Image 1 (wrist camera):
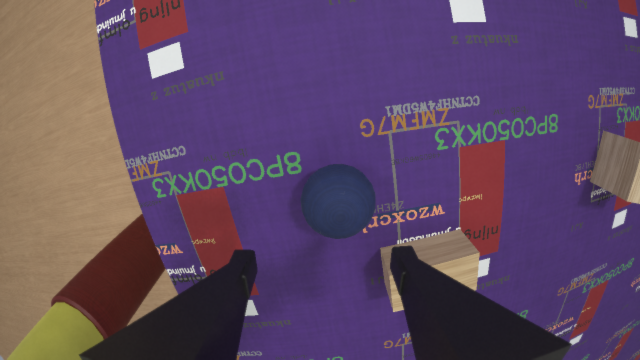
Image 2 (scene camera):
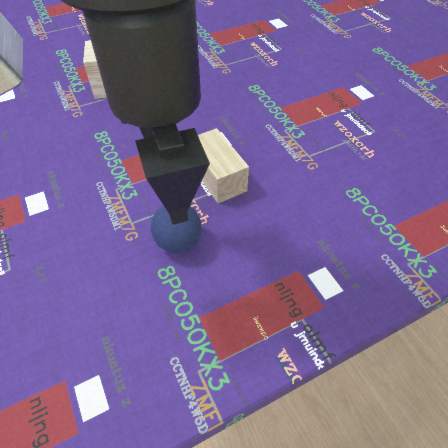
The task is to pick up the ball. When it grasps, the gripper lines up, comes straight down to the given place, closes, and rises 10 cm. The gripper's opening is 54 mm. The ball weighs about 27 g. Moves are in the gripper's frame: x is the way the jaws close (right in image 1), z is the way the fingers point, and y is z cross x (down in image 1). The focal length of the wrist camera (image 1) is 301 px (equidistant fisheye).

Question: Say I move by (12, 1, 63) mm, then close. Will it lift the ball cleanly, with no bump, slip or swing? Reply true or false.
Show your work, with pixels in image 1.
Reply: Open fingertips: (296, 201) and (387, 198)
Their height above the table: 23 mm
Way in: clear.
The fingers overlap it by 21 mm from their tips.
Width at the pads: 43 mm
Once gripped, the pads press on it about 10° from head-on.
Weight: about 27 g
Center of mass: (338, 201), 1 mm horizontally from the middle of where it's gripped
The pads can hold that.
Answer: true
